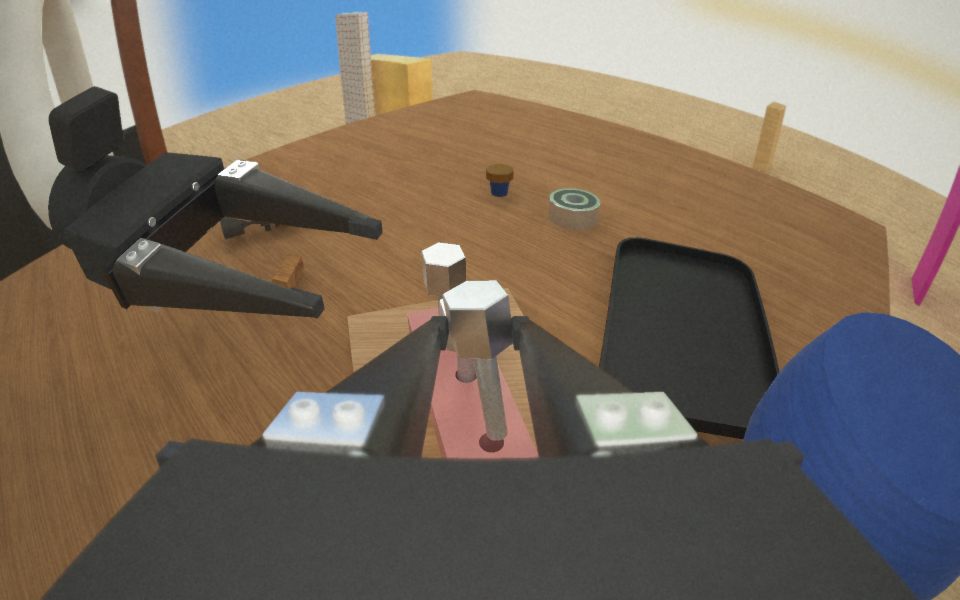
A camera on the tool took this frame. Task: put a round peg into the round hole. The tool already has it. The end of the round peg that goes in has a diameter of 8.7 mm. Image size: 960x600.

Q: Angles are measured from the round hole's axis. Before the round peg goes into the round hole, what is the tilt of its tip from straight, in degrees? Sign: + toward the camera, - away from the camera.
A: +10°

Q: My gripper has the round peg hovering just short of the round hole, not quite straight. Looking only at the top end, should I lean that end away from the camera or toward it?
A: Toward the camera.

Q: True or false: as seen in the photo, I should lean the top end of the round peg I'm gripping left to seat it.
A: False

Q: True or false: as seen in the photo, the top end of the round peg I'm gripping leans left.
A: True

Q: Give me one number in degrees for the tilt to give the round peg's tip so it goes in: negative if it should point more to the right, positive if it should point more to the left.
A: +9°

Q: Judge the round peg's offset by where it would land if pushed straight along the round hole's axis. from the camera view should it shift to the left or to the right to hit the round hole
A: to the left

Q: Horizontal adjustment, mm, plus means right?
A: -2.3 mm

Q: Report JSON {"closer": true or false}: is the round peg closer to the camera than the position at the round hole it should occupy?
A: {"closer": true}

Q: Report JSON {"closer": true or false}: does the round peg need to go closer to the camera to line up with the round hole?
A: {"closer": false}
